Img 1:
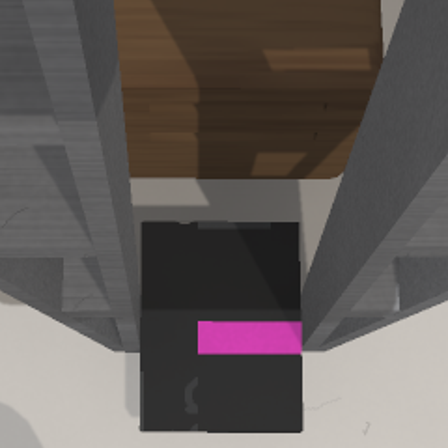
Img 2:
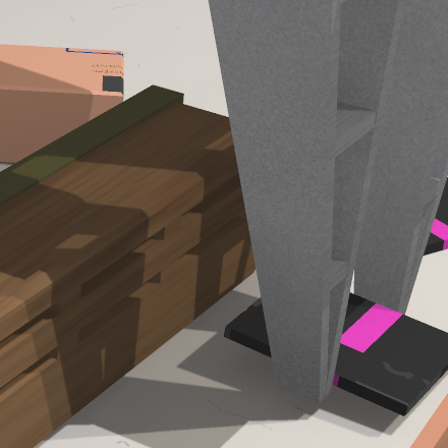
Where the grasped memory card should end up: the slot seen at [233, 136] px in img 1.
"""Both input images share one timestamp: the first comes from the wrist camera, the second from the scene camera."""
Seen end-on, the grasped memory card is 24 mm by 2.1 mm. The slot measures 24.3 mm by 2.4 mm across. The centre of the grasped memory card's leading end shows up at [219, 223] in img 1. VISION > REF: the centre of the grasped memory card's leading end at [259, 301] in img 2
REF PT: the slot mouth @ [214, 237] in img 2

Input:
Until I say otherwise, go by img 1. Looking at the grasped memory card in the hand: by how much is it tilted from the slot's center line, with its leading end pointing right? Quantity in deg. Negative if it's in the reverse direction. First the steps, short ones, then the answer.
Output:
Leading end at [219, 223]
30 mm back along its center line: [220, 418]
If it were straight, that would be at [222, 416]
The difference has a component of 1.7 px left
At about 6.83 px/mm, that's 1.7 / 6.83 = 0.2 mm
Its rear end leans asin(0.2 / 30) = 0° that way
Answer: 0
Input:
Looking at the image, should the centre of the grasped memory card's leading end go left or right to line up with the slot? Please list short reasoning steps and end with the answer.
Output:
Leading end at [219, 223], slot at [233, 136]
Gap along the axis ≈ 10.2 mm
Pushed straight in, it lands at [219, 161]
Its miss has a component of 14.4 px left
Scale that way ≈ 6.63 px/mm
Offset = 14.4 / 6.63 = 2.2 mm
Answer: right
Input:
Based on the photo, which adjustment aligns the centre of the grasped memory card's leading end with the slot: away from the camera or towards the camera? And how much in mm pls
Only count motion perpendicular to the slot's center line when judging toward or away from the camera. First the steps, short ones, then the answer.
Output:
Img 1: leading end at [219, 223], slot at [233, 136]
Img 2: leading end at [259, 301], slot at [214, 237]
Let g be the gap along the axis, d the offset away from img 1's camera, and s the offset to the right in img 1
s ≈ -2.2 mm
In img 1 it looks 12.7 mm out along the axis: 0.88 g + 0.47 d = 12.7
In img 2 it looks 7.7 mm across the axis (down is positive): 0.83 d - 0.56 s = 7.7
Solving: g = 10.3 mm, d = 7.8 mm
Answer: towards, 7.8 mm
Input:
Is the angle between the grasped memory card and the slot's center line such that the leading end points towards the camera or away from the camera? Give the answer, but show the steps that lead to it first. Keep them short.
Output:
If it were straight, the grasped memory card would be seen about 67° from end-on
It's seen about 72° from end-on
Its rear end leans 72 - 67 = 5° away from the camera, so its leading end points towards the camera
Answer: towards
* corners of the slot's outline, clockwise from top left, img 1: [149, 132], [317, 132], [314, 140], [150, 140]
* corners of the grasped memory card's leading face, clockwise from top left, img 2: [225, 325], [293, 269], [291, 279], [223, 336]
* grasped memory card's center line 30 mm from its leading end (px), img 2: [425, 372]
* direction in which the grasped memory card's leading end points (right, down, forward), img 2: [-0.81, -0.35, 0.47]
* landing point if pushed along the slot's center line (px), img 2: [205, 283]
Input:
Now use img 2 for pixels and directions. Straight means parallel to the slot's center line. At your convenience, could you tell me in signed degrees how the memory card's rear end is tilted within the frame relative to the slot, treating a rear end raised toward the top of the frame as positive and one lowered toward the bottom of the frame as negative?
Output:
-4°
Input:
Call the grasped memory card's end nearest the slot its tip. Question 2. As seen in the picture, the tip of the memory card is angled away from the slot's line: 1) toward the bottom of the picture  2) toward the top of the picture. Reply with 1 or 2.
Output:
2
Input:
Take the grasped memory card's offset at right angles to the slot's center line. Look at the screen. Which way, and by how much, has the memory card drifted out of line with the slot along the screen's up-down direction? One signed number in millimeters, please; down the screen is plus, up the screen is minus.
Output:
+7.7 mm
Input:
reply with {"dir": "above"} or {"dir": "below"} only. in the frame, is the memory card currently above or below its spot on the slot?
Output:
{"dir": "below"}
